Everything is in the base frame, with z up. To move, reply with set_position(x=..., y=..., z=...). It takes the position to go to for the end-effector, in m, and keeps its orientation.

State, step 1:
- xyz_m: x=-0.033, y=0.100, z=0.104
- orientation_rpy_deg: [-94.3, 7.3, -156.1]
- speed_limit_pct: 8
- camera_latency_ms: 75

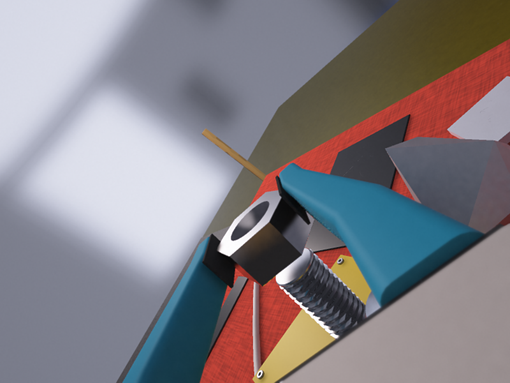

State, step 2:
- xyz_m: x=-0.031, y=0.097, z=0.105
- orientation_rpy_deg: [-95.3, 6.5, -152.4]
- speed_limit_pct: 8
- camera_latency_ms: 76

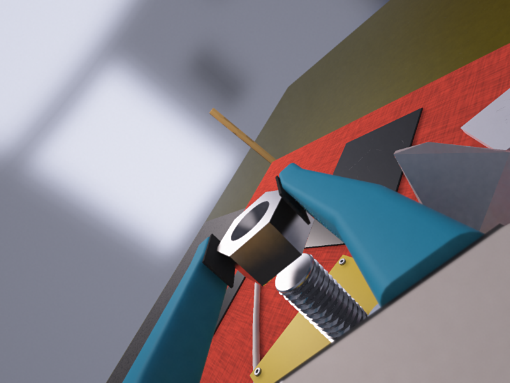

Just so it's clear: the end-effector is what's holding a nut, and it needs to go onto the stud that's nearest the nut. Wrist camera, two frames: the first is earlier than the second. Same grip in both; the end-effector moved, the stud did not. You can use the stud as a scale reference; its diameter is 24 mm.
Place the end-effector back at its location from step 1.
set_position(x=-0.033, y=0.100, z=0.104)
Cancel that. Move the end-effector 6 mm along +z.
set_position(x=-0.031, y=0.097, z=0.111)
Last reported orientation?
[-95.3, 6.5, -152.4]
